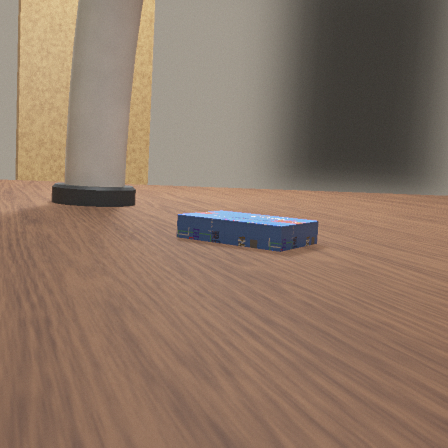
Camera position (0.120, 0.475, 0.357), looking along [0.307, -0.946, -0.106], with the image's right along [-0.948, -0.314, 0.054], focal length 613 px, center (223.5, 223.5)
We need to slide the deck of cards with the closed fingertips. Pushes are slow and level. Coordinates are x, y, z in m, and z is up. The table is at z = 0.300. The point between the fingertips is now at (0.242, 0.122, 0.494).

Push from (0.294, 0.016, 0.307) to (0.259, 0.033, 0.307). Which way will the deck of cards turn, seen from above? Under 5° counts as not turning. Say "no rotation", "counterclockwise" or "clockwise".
clockwise
